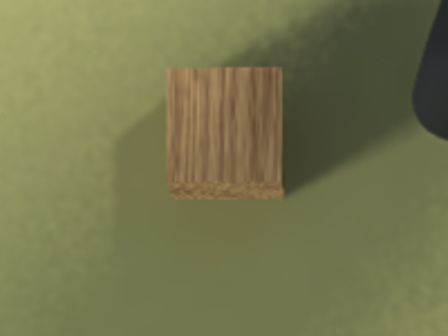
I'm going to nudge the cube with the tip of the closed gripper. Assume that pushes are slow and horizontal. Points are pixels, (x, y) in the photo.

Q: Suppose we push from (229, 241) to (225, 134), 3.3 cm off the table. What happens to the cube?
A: It slides along with almost no turn.
